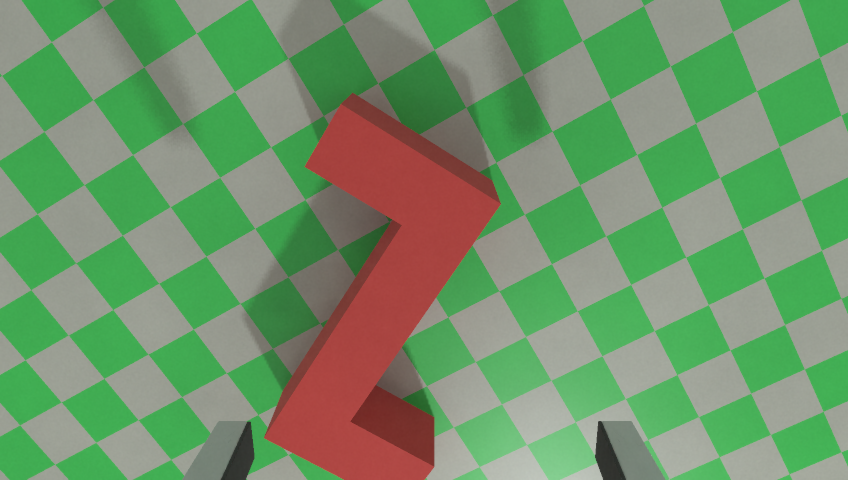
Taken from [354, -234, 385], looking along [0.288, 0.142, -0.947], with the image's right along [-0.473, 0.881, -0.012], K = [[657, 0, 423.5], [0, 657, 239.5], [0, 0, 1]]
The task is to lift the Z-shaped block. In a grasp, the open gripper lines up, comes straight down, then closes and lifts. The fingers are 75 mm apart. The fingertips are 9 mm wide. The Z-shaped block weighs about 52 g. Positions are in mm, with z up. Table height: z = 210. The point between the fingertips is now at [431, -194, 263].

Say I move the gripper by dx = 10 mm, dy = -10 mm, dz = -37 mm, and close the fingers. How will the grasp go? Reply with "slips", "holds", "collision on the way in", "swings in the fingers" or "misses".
holds

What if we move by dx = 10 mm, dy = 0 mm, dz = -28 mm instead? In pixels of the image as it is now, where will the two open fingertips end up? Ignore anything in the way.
[265, 403] and [549, 402]

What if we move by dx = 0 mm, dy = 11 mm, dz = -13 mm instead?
[307, 425] and [621, 424]

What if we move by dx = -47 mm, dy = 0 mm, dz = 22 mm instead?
[329, 312] and [782, 311]
